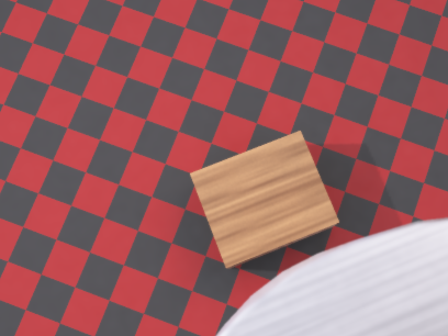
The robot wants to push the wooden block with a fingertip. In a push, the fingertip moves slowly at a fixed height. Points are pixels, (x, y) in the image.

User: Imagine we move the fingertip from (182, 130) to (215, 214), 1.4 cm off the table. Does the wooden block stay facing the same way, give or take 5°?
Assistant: No.

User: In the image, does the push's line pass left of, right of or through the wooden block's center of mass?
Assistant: Left of it

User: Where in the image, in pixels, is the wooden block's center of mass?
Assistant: (264, 201)
